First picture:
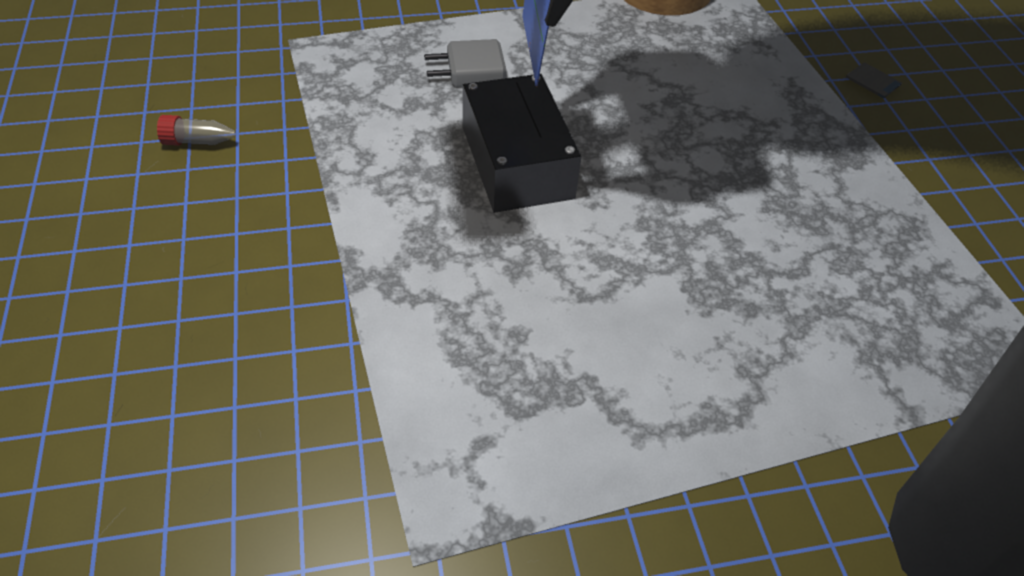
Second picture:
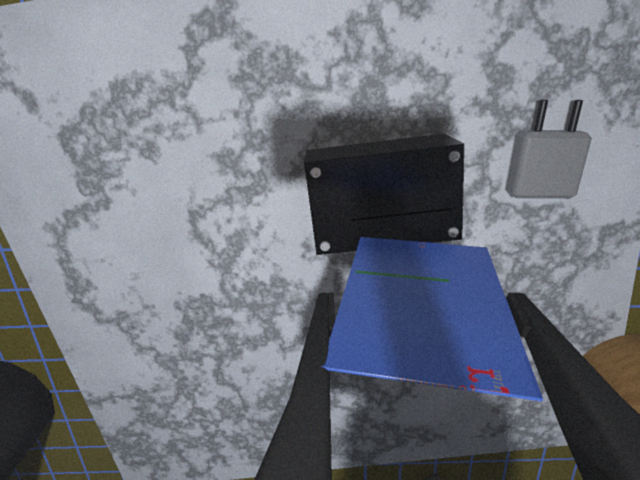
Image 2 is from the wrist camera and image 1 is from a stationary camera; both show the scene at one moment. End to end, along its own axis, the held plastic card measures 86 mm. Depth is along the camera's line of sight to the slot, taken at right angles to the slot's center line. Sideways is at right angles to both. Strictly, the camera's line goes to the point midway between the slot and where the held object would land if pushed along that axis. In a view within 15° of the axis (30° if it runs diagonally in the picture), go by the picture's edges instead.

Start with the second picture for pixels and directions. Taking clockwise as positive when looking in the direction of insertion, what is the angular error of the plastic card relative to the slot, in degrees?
7°
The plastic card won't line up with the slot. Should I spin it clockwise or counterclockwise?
Spin it 7° counterclockwise.
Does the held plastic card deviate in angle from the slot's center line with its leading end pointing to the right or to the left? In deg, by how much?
right, 11 degrees
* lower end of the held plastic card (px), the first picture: (529, 50)
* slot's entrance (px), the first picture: (528, 109)
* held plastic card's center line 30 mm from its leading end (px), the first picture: (536, 11)
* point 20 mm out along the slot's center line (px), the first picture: (530, 82)
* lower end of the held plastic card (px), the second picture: (421, 242)
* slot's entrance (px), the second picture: (400, 214)
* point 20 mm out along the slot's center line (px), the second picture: (408, 228)
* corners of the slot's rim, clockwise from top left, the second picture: (352, 218), (449, 208), (449, 210), (352, 221)
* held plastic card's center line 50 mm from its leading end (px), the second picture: (424, 305)
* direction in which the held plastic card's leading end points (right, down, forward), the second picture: [0.21, -0.41, 0.89]
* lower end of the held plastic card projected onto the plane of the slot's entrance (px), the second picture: (403, 211)
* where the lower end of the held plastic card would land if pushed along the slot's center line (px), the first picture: (525, 107)
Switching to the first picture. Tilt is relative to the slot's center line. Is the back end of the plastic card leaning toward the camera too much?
Yes
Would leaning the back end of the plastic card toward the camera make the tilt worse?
Yes
